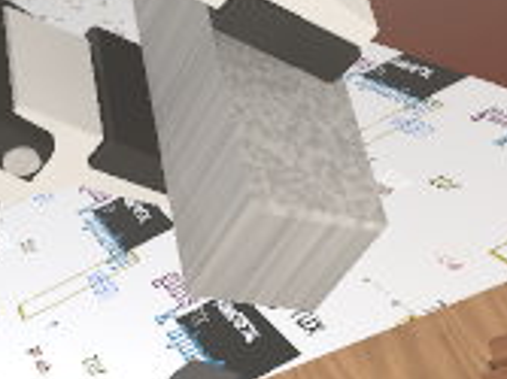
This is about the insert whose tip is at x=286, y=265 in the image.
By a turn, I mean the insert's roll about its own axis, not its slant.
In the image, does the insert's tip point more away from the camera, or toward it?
toward
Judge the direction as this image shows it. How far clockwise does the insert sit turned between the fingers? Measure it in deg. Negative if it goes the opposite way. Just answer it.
-13
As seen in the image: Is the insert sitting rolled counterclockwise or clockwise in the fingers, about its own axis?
counterclockwise
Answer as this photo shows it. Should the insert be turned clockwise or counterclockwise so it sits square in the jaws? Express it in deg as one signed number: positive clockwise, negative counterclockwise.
13
